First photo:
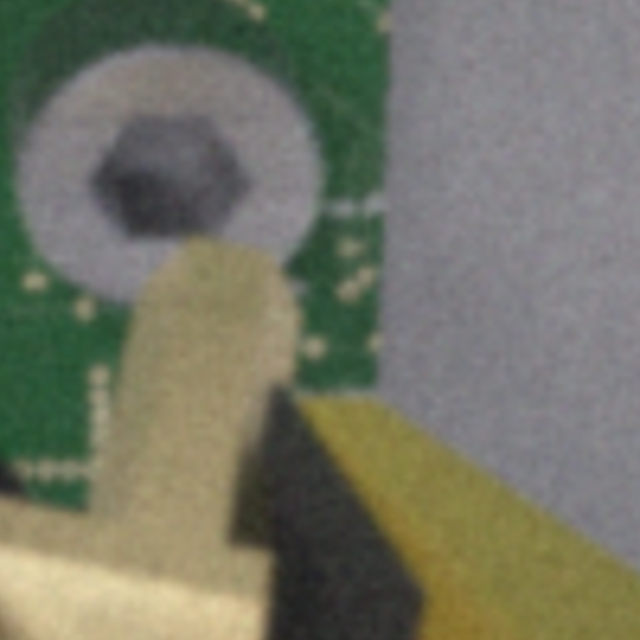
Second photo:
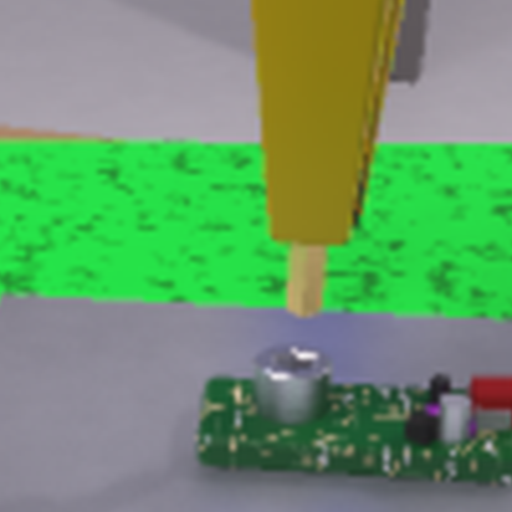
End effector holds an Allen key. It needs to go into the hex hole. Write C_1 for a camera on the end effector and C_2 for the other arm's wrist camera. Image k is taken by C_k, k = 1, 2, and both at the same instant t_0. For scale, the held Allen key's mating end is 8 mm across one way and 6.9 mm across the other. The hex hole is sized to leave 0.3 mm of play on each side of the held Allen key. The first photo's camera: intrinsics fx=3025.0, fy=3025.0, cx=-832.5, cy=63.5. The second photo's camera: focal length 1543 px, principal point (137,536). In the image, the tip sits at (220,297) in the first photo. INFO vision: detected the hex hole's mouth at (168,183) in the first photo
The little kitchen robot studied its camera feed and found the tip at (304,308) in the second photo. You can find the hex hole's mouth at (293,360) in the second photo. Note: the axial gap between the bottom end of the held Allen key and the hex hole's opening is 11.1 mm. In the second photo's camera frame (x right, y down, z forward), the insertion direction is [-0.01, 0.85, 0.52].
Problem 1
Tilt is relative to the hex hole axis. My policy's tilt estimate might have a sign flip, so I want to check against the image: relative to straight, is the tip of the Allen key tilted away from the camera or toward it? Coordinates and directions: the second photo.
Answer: The tip is tilted away from the camera.

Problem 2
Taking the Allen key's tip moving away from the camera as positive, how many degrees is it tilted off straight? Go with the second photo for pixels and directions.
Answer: 11°

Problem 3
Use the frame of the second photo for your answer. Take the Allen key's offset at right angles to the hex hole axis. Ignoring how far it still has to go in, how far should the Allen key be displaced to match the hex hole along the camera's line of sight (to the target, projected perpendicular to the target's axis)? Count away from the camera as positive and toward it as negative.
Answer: -1.6 mm

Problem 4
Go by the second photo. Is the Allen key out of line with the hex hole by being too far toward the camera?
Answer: No

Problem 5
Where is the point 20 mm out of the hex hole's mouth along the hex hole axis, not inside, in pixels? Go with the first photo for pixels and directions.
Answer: (209,356)

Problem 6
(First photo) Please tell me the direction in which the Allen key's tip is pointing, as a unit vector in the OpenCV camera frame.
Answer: [0.38, -0.39, 0.84]

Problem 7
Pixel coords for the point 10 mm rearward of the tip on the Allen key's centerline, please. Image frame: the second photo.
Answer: (307,265)

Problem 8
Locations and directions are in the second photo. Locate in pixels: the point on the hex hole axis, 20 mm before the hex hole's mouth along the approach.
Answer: (300,269)

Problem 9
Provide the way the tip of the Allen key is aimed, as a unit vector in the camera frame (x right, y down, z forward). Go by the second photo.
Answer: [0.00, 0.74, 0.67]

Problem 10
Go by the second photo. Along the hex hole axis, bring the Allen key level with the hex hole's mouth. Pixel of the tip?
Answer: (300,357)

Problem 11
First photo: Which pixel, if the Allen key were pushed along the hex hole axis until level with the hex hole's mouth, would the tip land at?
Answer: (197,205)
